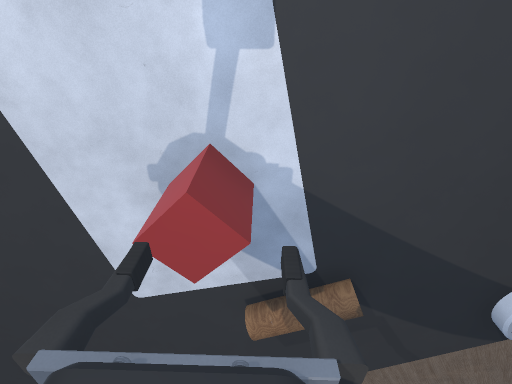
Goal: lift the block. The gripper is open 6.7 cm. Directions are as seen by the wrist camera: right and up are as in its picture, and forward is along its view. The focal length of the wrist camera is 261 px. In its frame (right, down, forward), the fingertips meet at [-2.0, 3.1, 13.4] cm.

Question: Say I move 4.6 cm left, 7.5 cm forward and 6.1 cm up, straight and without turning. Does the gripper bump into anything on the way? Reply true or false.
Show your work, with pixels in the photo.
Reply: Path of the gripper's tip: [216, 252] to [173, 155]
Height above the table: 10.1 cm to 0.7 cm
After 7.9 cm, a finger hits the block at [224, 195].
Answer: true
